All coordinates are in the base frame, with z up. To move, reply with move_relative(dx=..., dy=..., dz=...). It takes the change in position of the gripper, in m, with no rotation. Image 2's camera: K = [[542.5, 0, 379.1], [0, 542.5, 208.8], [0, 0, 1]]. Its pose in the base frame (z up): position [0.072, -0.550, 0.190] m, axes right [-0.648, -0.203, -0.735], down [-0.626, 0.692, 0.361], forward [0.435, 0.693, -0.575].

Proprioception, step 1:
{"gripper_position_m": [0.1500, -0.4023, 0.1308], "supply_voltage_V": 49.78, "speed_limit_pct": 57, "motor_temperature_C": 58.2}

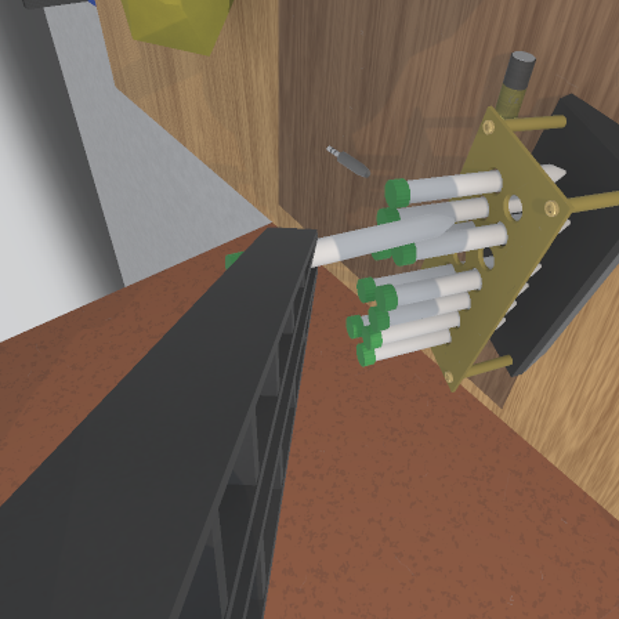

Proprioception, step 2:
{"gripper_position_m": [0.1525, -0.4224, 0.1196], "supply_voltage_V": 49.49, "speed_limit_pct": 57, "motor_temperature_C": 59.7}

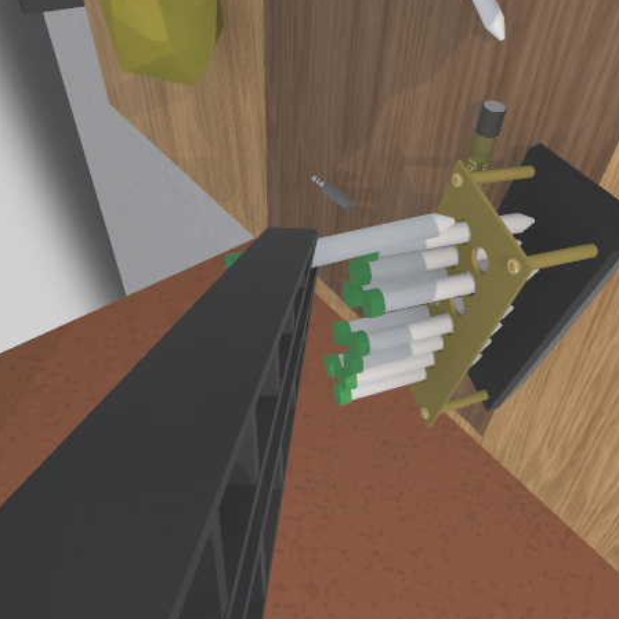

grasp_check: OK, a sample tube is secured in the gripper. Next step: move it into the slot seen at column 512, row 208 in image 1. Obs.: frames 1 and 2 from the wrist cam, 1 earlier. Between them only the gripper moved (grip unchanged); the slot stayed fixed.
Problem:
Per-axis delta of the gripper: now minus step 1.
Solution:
[0.0025, -0.0201, -0.0112]
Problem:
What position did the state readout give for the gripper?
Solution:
[0.1525, -0.4224, 0.1196]
